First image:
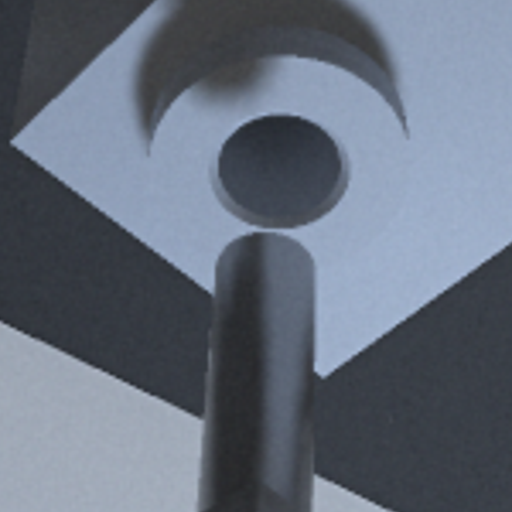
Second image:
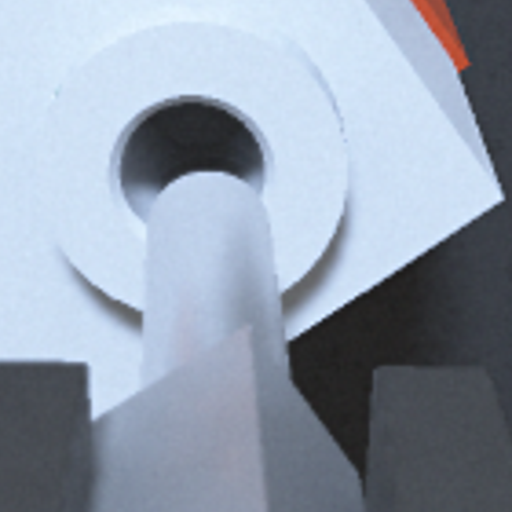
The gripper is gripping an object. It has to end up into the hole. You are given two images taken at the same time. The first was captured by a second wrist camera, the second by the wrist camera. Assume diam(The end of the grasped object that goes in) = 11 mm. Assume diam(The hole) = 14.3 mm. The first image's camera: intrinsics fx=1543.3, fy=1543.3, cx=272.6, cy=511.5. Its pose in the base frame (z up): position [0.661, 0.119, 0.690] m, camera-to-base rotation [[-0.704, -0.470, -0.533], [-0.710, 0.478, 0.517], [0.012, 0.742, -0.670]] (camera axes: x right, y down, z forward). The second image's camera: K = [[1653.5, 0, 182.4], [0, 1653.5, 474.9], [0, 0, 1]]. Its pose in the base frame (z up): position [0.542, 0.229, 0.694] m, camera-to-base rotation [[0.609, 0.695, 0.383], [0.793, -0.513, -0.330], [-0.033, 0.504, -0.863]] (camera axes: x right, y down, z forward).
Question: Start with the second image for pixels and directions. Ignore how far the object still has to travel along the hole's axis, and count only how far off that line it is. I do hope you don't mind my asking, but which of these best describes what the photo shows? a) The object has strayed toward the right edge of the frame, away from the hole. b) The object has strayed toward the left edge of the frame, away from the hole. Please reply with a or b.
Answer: a
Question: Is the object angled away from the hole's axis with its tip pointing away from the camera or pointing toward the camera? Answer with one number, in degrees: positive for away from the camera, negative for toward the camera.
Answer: 0
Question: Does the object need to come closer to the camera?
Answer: No.
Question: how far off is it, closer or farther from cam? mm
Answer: closer, 1.2 mm
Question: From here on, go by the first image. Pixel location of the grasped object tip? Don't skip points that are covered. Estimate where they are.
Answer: (265, 266)
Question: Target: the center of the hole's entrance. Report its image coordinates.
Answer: (279, 172)
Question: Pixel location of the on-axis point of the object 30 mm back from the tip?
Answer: (256, 465)
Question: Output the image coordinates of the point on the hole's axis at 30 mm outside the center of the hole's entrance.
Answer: (283, 346)
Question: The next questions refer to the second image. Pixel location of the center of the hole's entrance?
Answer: (192, 177)
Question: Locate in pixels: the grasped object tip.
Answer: (208, 226)
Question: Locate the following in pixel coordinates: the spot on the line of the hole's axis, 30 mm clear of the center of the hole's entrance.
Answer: (181, 305)
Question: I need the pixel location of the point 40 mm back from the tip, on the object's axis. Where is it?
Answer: (219, 446)
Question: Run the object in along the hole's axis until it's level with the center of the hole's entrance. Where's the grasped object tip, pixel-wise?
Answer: (211, 167)
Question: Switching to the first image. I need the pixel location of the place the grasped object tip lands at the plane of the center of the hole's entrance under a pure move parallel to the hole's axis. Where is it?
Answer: (264, 181)
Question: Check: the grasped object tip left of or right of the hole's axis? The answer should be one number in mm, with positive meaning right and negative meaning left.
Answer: -1.7
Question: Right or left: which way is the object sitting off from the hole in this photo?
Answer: left
